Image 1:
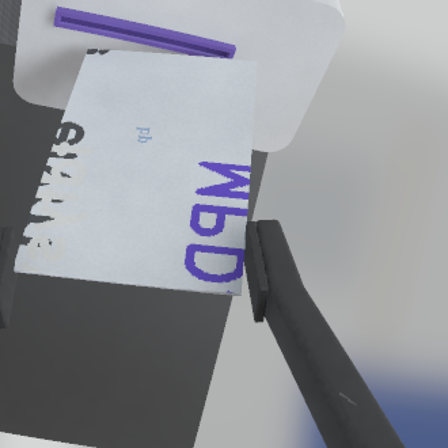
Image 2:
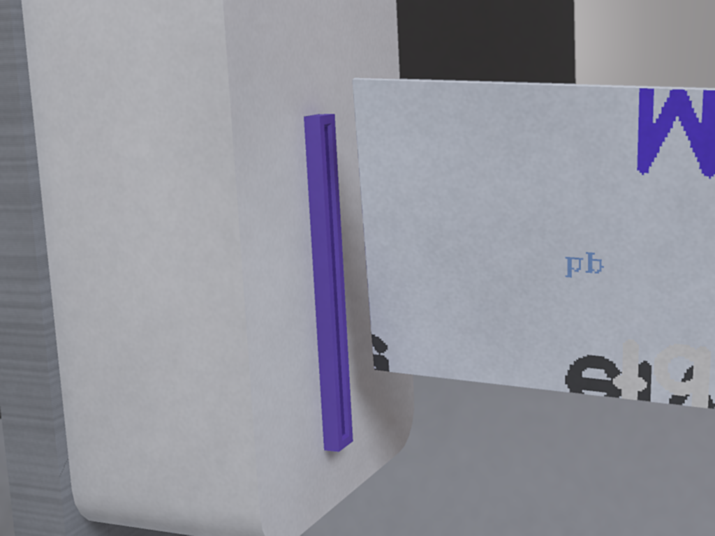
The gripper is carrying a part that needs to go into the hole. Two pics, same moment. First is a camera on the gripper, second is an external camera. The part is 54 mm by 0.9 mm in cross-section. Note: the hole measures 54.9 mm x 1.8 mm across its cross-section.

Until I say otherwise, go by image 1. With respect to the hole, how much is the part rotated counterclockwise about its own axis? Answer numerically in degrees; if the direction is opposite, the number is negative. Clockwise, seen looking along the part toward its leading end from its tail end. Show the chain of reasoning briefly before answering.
Across its leading end, its midline runs from (92, 49) to (252, 61)
Matched to the hole, that would run from (93, 34) to (249, 76)
So it's rolled about 13° counterclockwise
Final answer: 13
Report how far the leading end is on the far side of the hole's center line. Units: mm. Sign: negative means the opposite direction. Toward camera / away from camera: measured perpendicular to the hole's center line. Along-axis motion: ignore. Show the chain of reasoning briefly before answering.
Image 1: leading end at (171, 54), hole at (144, 37)
Image 2: leading end at (364, 231), hole at (337, 285)
Let g be the gap along the axis, d the offset away from image 1's camera, and s the offset to the right in image 1
s ≈ 9.2 mm
In image 1 it looks 4.4 mm out along the axis: 0.54 g + 0.84 d - 0.03 s = 4.4
In image 2 it looks 4.3 mm out along the axis: 0.9 g + 0.41 d - 0.15 s = 4.3
Solving: g = 5.3 mm, d = 2.1 mm
Final answer: 2.1
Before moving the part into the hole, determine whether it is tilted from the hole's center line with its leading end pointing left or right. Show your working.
Leading end at (171, 54)
50 mm back along its center line: (147, 169)
If it were straight, that would be at (162, 161)
The difference has a component of 14.5 px left
At about 3.83 px/mm, that's 14.5 / 3.83 = 3.8 mm
Its tail end leans asin(3.8 / 50) = 4° that way, so its leading end points right
Final answer: Right
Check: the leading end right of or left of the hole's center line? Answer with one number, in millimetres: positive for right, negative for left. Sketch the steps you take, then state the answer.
Leading end at (171, 54), hole at (144, 37)
Gap along the axis ≈ 5.3 mm
Pushed straight in, it lands at (172, 45)
Its miss has a component of 28.6 px right
Scale that way ≈ 3.12 px/mm
Offset = 28.6 / 3.12 = 9.2 mm
Final answer: 9.2
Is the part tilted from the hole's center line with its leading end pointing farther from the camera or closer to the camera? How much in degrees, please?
4° closer
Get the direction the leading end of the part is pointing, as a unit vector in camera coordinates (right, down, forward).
[0.11, -0.80, 0.59]
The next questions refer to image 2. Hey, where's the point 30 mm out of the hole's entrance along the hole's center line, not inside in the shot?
(501, 291)
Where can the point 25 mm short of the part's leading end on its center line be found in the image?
(506, 242)
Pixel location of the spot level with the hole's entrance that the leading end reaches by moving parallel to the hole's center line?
(336, 231)
